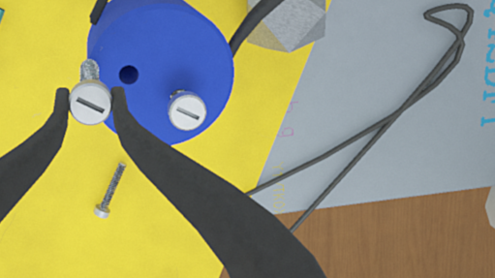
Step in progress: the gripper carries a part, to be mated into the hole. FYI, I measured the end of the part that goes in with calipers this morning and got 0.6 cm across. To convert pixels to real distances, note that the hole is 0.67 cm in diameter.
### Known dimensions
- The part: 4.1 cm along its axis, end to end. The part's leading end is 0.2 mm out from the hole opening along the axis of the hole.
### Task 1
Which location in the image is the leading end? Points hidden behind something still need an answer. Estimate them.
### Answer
[89, 67]
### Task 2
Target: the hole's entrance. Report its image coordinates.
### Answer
[128, 74]
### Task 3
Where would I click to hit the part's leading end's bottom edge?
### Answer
[89, 76]
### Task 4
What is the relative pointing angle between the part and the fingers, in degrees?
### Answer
3.5
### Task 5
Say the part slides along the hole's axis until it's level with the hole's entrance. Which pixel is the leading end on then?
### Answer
[89, 67]
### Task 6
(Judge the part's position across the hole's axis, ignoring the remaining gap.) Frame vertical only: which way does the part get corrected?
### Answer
Toward the bottom
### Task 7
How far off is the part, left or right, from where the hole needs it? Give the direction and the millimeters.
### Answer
13.0 mm left
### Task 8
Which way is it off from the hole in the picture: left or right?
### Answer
Left
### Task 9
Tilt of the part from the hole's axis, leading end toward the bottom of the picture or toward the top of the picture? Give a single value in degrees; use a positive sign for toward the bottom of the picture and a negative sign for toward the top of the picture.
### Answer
0.1
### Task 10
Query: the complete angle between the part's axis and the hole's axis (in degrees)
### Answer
0.2
